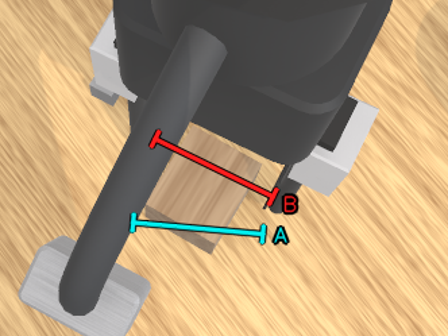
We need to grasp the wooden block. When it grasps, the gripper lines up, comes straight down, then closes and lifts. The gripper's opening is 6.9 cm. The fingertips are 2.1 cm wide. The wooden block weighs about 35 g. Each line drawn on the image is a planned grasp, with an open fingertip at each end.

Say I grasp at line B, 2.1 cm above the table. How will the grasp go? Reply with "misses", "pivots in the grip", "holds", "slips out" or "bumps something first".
holds
